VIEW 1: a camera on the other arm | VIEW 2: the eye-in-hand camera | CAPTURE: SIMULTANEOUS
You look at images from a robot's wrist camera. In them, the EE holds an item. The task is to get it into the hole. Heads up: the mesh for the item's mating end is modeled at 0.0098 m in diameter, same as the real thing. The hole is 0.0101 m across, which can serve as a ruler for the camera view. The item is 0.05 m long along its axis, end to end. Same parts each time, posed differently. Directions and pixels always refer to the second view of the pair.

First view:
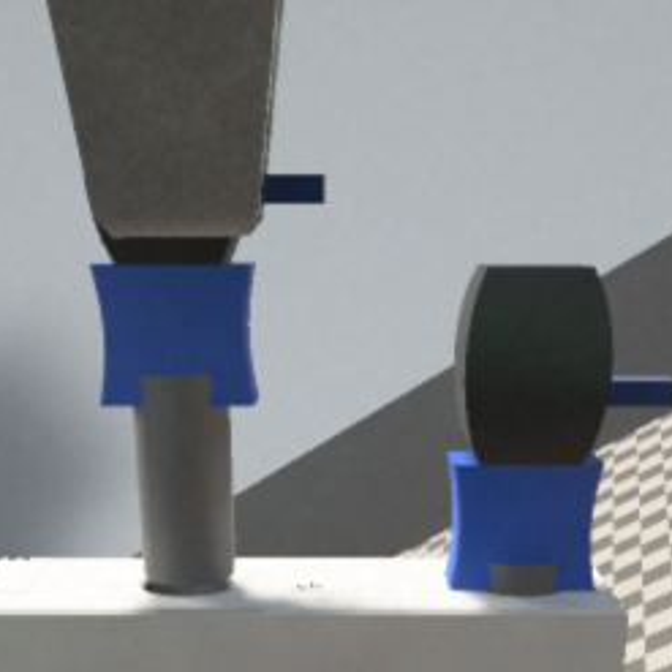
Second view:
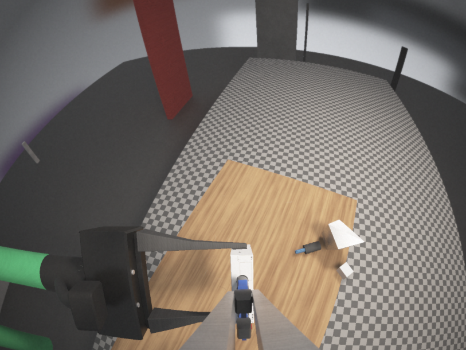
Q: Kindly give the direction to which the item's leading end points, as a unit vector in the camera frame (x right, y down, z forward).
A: [-0.02, 0.01, 1.00]

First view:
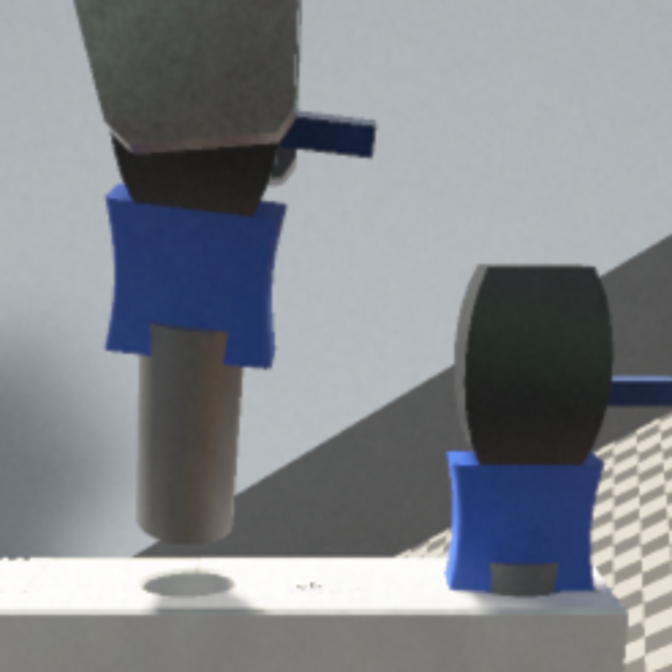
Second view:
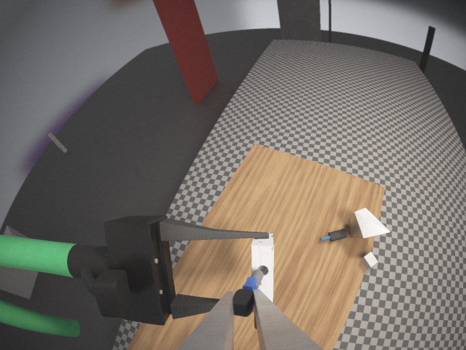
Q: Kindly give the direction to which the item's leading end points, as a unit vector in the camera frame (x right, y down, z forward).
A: [0.31, -0.19, 0.93]

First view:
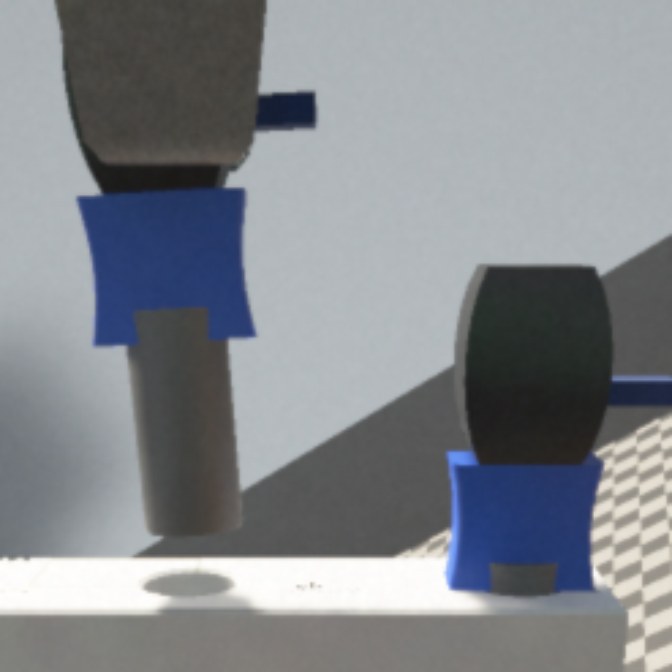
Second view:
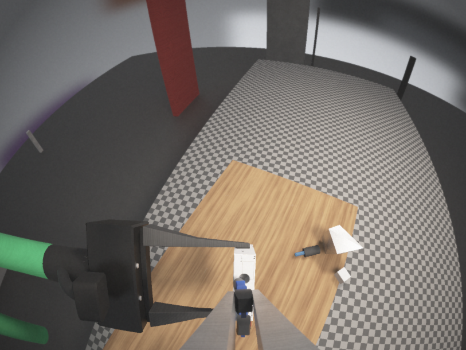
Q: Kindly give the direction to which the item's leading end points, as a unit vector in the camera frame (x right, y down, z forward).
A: [-0.10, 0.06, 0.99]
